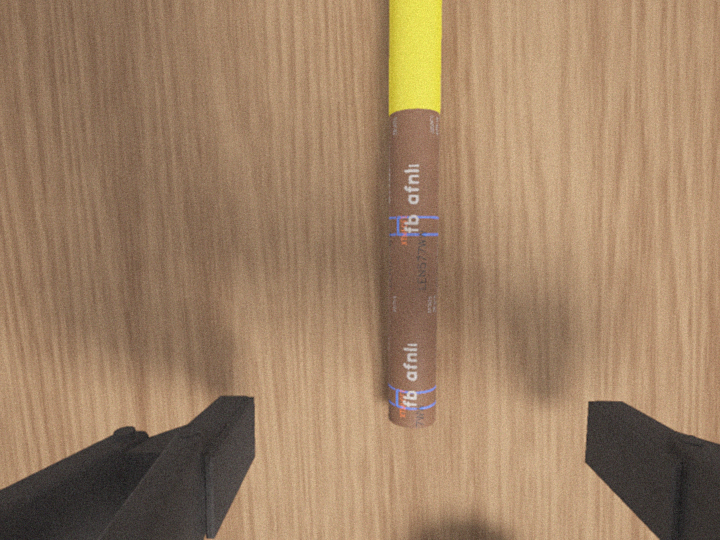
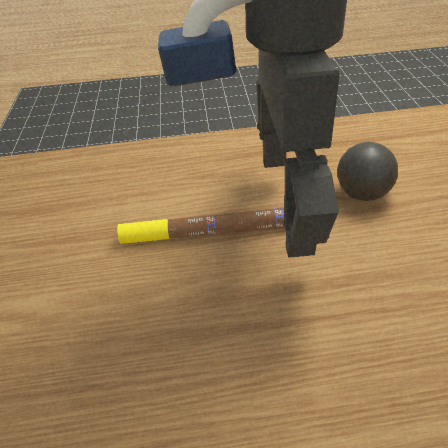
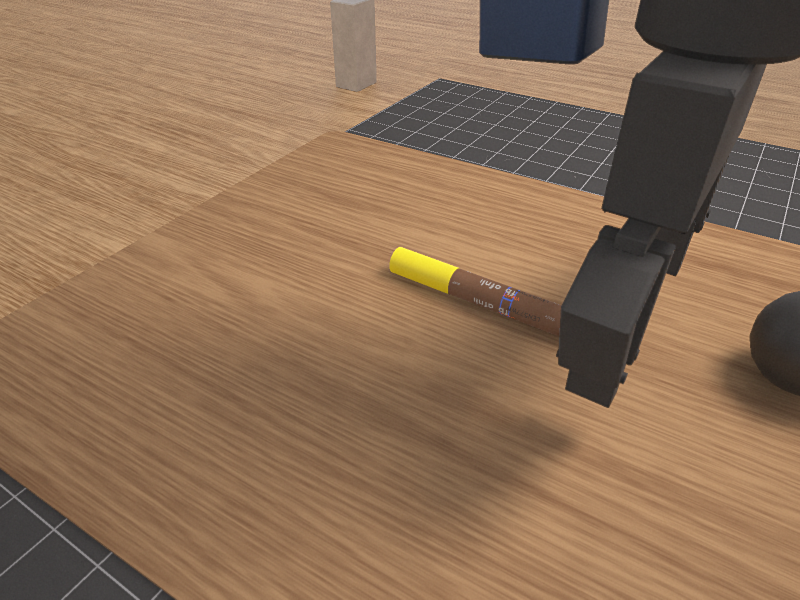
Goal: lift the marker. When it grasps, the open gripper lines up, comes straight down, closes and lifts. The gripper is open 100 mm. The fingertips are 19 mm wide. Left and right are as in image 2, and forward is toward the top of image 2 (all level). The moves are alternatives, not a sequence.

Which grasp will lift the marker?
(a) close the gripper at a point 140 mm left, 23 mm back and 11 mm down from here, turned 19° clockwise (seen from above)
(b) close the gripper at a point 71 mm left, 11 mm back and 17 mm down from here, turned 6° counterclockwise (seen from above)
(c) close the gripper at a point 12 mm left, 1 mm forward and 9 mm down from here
(b)

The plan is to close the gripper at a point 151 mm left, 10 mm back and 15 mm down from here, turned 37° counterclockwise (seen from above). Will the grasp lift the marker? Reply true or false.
false

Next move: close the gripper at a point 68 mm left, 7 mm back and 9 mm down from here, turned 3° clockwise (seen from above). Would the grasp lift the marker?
No
